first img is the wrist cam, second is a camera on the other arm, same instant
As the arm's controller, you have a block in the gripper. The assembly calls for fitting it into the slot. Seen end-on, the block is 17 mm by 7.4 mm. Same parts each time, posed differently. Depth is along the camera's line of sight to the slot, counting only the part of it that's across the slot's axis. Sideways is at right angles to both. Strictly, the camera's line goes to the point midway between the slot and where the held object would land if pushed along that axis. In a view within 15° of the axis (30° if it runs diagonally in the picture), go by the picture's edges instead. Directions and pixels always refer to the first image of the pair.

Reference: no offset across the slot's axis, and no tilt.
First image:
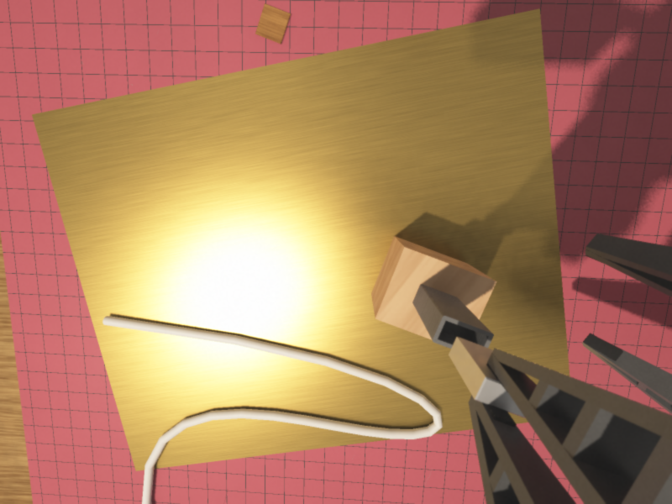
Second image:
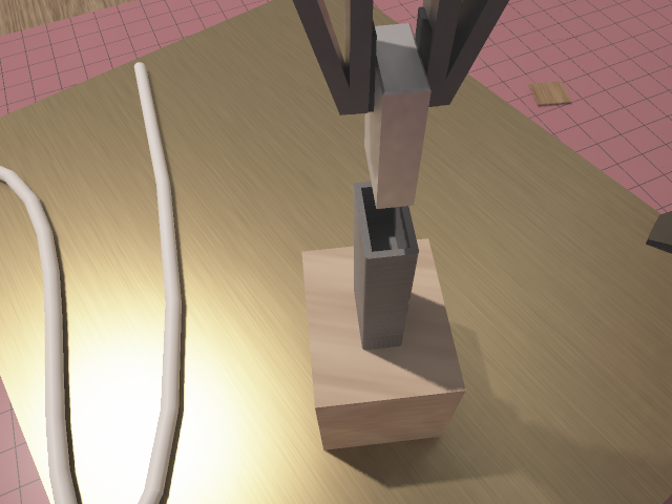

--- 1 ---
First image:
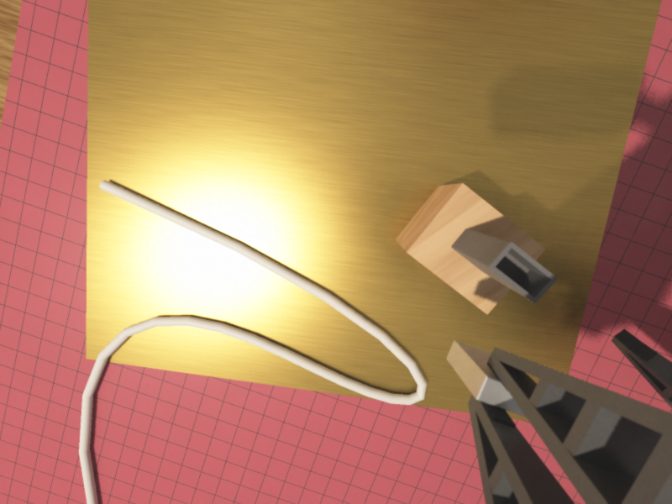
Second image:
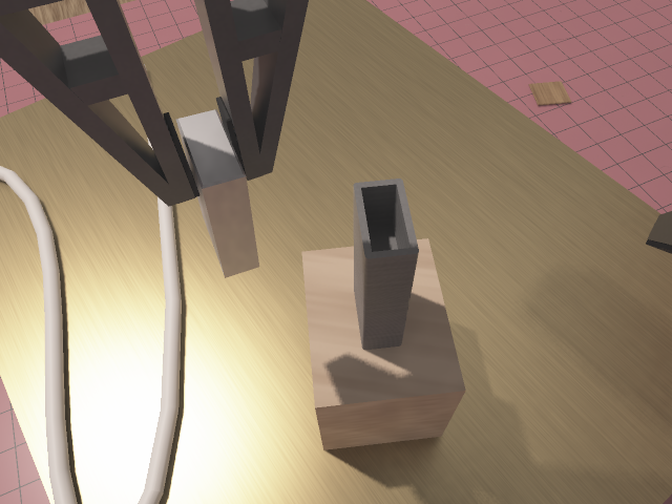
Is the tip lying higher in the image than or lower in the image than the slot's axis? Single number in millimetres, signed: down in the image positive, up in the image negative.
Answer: 29.9
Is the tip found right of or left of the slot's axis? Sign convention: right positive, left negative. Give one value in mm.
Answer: -16.8
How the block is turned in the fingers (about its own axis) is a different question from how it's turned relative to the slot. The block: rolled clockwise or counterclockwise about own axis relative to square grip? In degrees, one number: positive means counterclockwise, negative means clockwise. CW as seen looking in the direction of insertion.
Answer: 0.0
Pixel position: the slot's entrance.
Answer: [523, 273]

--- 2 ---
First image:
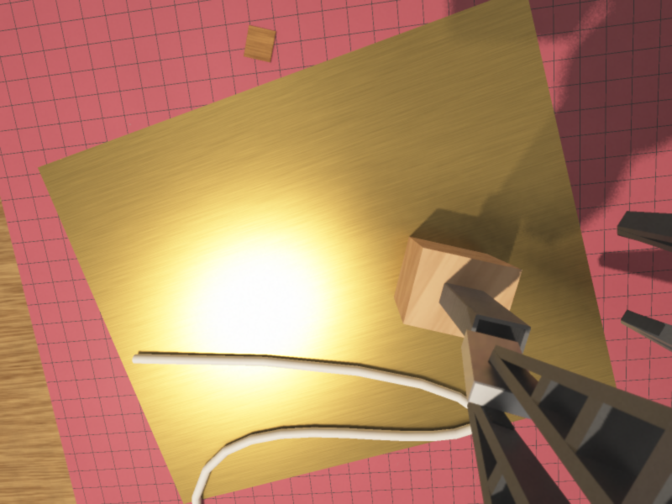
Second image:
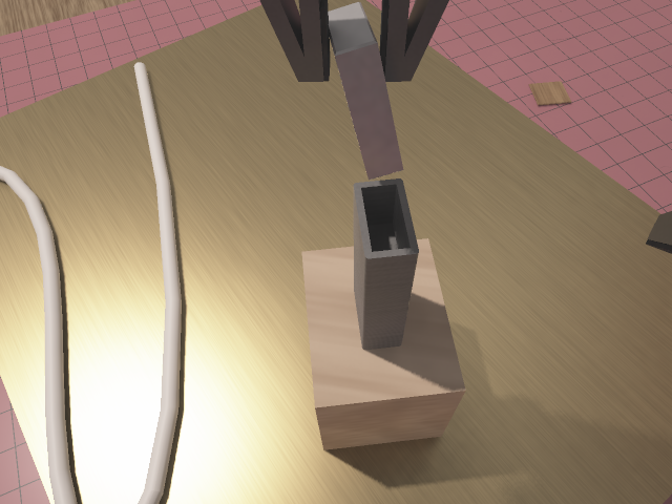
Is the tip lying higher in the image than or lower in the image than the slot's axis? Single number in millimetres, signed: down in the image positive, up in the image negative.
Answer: -1.2
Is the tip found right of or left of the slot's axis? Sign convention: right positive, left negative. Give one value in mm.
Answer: -8.4
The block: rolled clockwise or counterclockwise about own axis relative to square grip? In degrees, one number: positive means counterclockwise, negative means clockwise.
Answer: 10.1
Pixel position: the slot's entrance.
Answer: [499, 334]

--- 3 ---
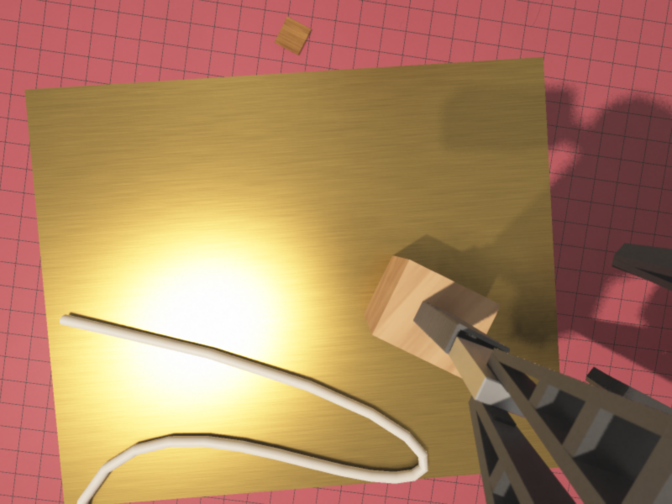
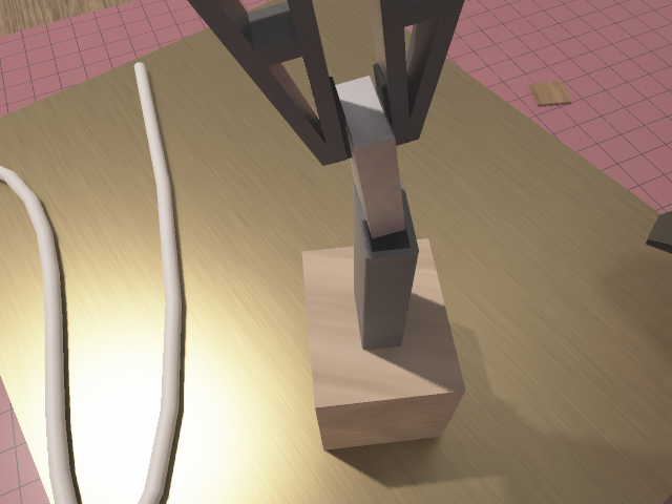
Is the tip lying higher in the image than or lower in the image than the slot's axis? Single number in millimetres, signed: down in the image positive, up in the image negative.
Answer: 0.3
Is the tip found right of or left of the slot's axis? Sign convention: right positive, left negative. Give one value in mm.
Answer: -1.9
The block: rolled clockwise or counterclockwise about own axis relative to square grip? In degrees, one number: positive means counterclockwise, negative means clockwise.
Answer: 0.0
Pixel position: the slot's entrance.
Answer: [477, 350]

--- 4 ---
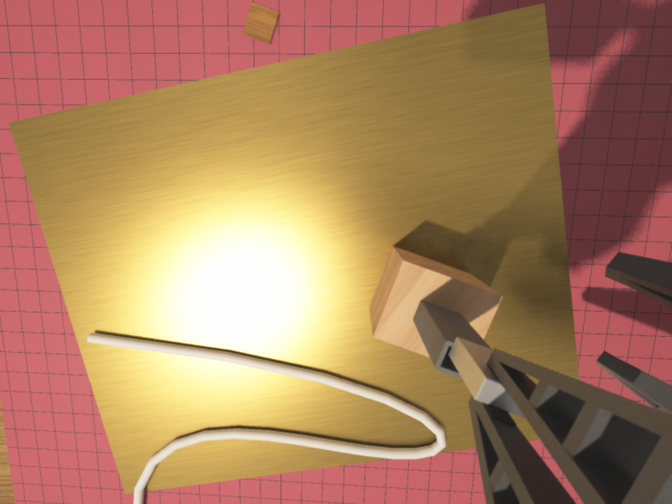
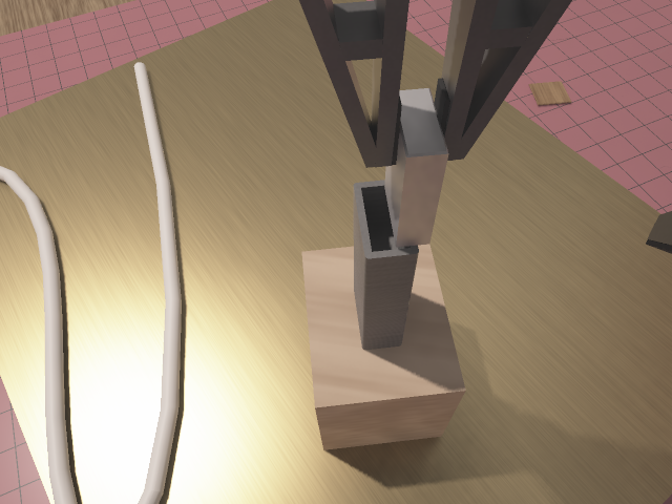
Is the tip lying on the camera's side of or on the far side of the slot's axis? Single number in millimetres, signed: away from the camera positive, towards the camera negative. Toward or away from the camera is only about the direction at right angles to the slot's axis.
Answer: -2.4
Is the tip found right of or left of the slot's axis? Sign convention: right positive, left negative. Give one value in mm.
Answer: 4.1
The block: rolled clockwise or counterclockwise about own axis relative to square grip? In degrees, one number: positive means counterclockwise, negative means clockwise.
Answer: 0.0
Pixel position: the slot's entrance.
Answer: [468, 364]
